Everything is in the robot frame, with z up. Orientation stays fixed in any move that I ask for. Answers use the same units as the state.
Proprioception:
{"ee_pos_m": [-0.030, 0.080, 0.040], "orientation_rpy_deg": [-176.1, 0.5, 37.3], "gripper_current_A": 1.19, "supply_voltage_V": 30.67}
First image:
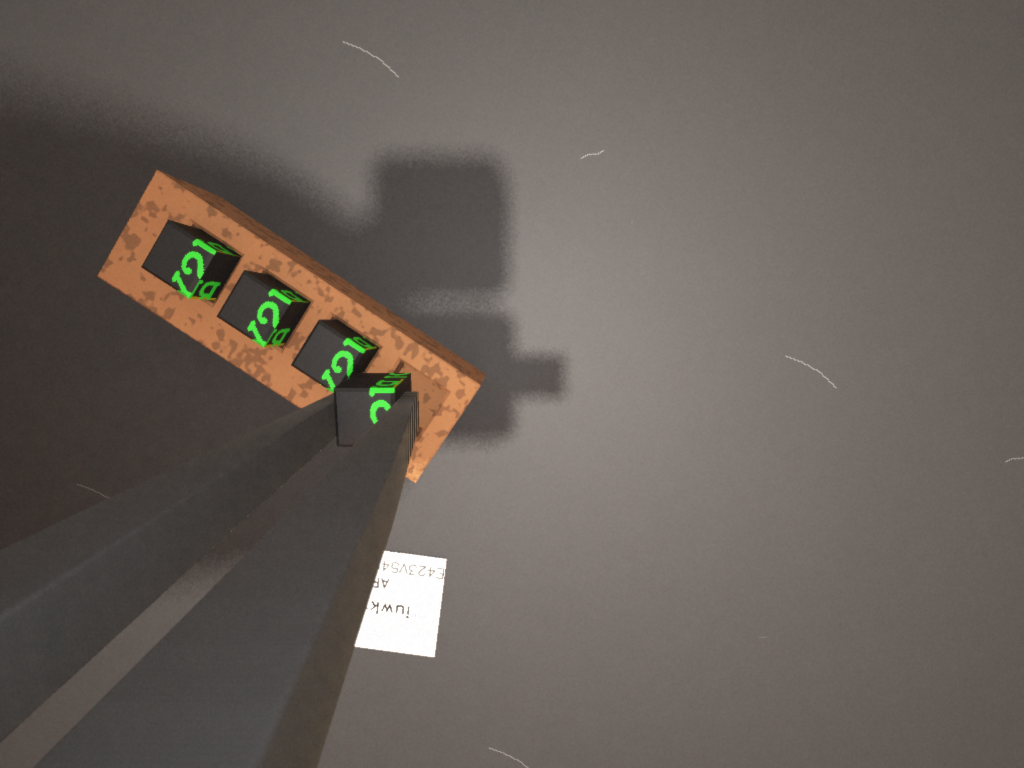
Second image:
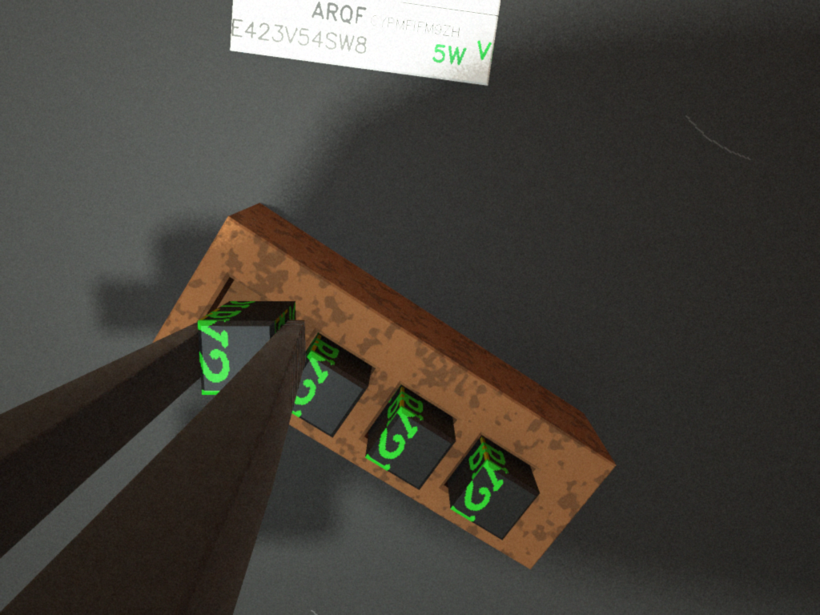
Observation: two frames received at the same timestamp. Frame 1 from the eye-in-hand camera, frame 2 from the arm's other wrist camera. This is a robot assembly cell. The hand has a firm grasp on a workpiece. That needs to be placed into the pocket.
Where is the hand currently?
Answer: [-0.030, 0.080, 0.040]
